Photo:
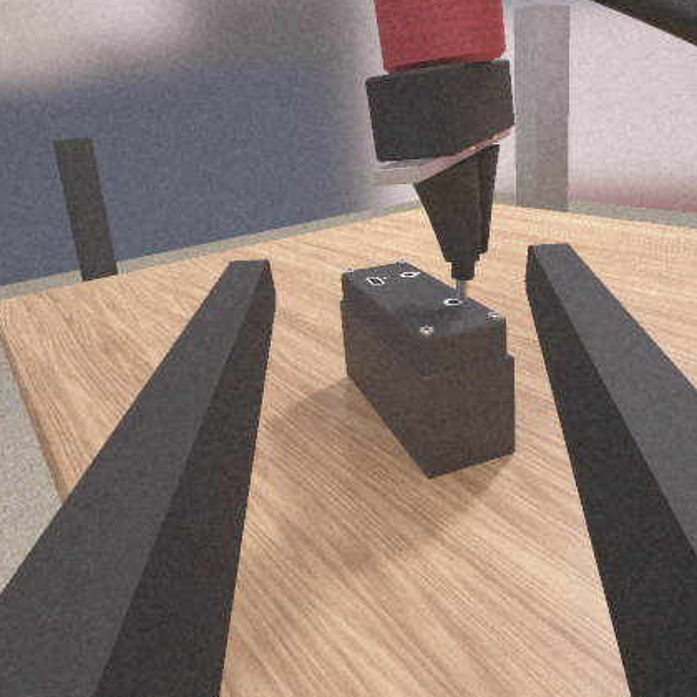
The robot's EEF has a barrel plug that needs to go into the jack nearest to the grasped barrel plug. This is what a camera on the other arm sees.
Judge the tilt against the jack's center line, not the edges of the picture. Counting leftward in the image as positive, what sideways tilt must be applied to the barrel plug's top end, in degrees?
6°
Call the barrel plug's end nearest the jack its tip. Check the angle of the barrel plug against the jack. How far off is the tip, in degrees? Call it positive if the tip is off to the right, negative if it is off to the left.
-6°
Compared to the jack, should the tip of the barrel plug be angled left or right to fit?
Right.
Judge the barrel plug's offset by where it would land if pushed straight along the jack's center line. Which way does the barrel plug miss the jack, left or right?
right
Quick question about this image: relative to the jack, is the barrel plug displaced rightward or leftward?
It's displaced rightward.
